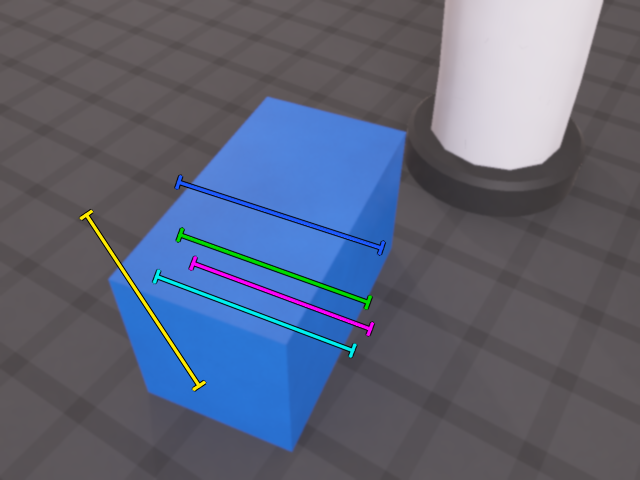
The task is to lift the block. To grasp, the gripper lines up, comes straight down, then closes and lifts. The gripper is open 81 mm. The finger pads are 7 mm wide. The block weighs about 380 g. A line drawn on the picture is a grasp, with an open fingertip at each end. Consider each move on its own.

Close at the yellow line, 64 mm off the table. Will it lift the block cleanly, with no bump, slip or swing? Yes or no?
No

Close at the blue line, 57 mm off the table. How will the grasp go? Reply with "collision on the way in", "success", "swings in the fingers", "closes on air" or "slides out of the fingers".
success

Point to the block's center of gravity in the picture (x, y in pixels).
(278, 260)
